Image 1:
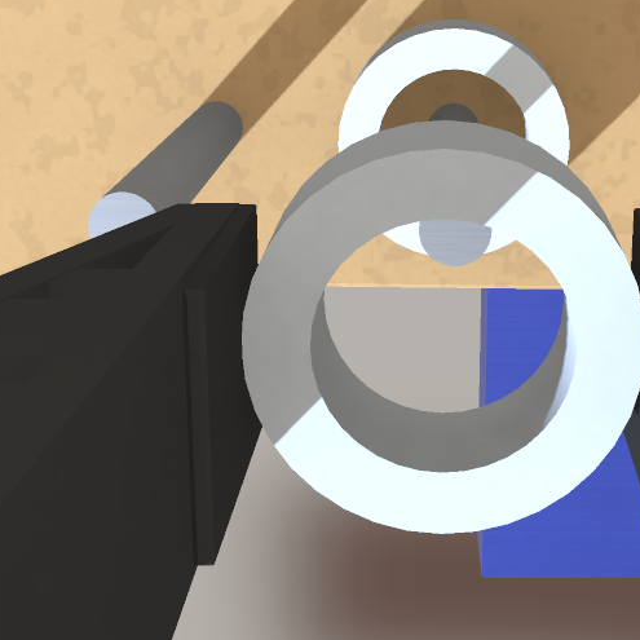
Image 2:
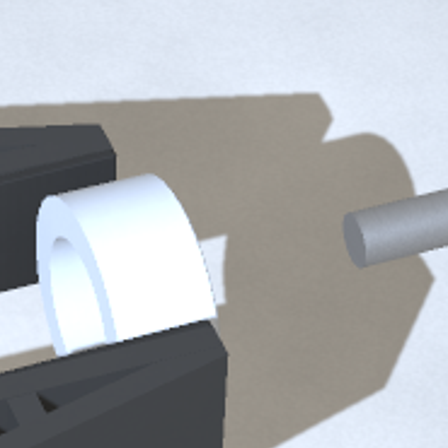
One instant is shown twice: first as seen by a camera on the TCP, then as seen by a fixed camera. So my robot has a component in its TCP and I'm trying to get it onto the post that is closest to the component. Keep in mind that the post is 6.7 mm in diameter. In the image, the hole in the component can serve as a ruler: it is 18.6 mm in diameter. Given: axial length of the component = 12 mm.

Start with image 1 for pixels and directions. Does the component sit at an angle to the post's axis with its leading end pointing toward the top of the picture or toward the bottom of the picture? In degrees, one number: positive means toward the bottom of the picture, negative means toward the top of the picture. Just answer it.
-0.1
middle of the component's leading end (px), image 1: [443, 300]
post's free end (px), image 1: [455, 231]
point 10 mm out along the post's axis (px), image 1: [455, 258]
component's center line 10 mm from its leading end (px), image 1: [443, 340]
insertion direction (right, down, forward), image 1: [0.02, -0.30, 0.96]
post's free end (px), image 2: [354, 240]
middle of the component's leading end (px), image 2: [176, 291]
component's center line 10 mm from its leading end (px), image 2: [94, 311]
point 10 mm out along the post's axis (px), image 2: [275, 260]
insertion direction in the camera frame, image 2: [0.90, -0.22, 0.38]
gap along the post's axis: 23 mm
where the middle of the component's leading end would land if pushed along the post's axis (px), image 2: [357, 245]
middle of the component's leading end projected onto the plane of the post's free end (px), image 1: [444, 231]
